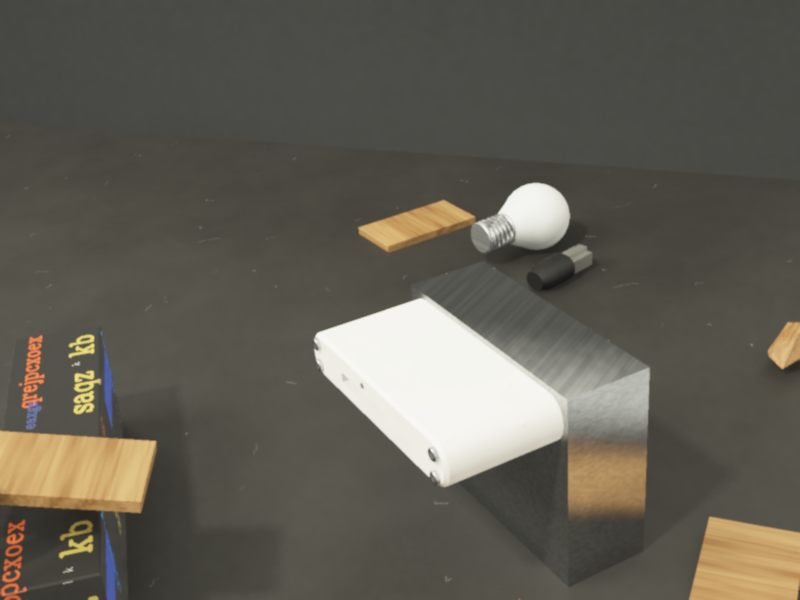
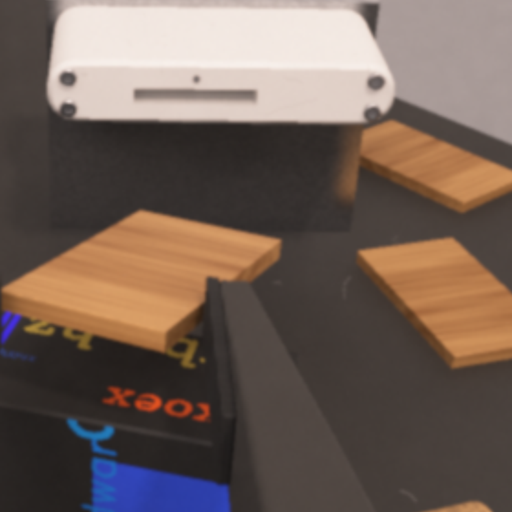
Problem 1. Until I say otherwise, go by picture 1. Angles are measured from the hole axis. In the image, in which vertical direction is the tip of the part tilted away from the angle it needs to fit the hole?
Down

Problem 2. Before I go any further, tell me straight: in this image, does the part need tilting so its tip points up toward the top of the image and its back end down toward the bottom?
Yes

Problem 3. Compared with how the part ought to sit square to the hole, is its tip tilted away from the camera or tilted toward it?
Toward it

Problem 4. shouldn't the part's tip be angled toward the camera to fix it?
no

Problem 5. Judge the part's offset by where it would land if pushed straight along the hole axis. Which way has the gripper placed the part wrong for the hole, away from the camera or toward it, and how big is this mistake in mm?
Away from the camera, 1 mm.

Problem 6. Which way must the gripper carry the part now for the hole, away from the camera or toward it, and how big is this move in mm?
Toward the camera, 1 mm.
